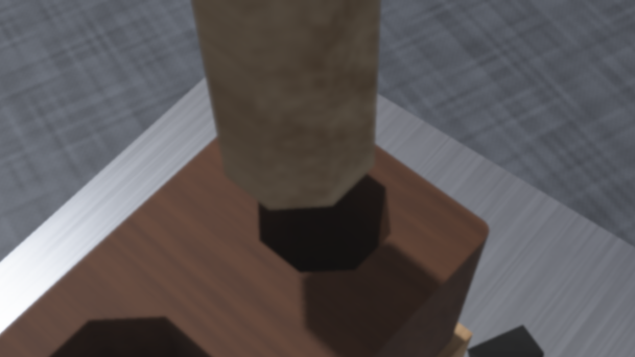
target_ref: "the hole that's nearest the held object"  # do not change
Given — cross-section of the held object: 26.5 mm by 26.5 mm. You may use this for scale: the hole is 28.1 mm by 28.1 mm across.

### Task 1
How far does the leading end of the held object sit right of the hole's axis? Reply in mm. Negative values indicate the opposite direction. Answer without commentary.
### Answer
-5.1

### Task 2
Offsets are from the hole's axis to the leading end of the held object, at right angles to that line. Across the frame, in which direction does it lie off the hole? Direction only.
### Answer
left

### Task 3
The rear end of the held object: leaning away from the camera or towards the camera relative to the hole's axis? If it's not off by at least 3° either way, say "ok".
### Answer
ok

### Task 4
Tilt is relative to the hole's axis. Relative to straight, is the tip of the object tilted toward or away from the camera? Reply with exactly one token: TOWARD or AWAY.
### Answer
TOWARD

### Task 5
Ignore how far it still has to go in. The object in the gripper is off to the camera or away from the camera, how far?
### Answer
To the camera, 6.9 mm.

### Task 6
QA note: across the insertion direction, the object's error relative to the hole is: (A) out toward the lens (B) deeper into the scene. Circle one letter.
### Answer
A

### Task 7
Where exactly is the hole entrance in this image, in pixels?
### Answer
(323, 213)

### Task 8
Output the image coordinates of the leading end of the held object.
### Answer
(297, 149)

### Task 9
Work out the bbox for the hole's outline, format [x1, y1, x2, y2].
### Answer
[257, 158, 390, 272]

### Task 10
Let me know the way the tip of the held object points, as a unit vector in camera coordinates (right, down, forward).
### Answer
[0.12, 0.47, 0.87]

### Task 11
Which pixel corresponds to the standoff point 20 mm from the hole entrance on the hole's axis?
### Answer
(324, 163)

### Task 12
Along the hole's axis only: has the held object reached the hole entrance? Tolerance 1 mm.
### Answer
no

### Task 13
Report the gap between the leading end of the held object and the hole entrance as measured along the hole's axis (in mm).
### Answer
35.0
